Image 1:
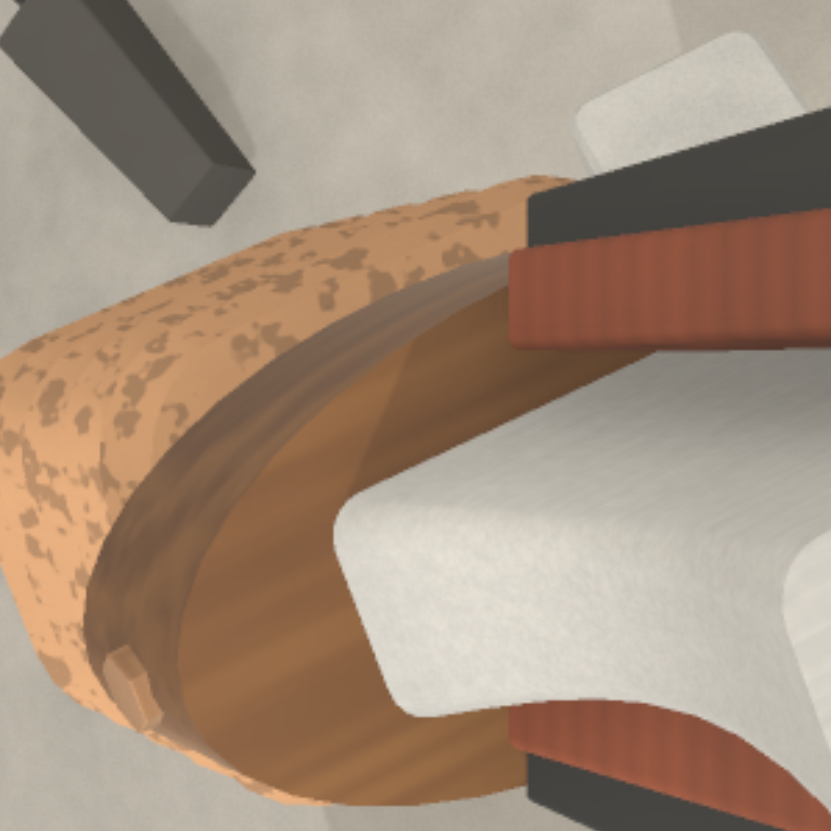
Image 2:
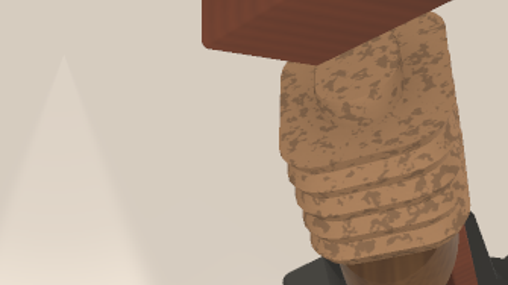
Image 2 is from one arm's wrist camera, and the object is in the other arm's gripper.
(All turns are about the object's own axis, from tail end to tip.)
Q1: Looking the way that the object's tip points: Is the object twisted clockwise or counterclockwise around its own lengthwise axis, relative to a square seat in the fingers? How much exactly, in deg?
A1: 23 deg counterclockwise
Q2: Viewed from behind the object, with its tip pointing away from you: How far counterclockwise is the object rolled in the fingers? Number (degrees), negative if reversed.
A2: 23
